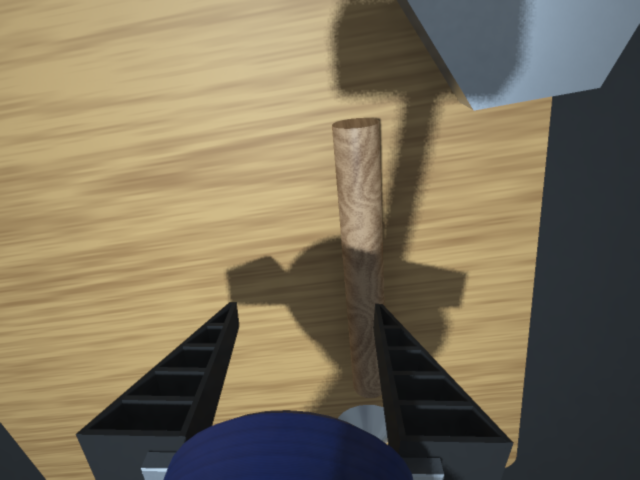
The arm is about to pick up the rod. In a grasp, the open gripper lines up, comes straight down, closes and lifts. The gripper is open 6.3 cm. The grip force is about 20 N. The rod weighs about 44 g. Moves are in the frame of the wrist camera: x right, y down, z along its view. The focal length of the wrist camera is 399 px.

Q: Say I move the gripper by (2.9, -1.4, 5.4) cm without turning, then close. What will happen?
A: It's held firmly, and lifts cleanly.

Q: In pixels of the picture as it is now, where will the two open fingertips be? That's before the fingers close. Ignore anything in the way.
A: (305, 274) and (410, 275)

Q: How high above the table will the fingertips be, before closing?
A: 0.8 cm
